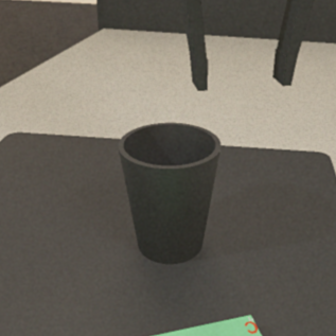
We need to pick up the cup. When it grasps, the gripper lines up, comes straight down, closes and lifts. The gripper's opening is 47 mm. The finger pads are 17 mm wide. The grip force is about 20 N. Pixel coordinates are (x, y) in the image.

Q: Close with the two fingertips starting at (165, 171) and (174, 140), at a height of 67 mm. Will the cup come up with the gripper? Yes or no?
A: Yes
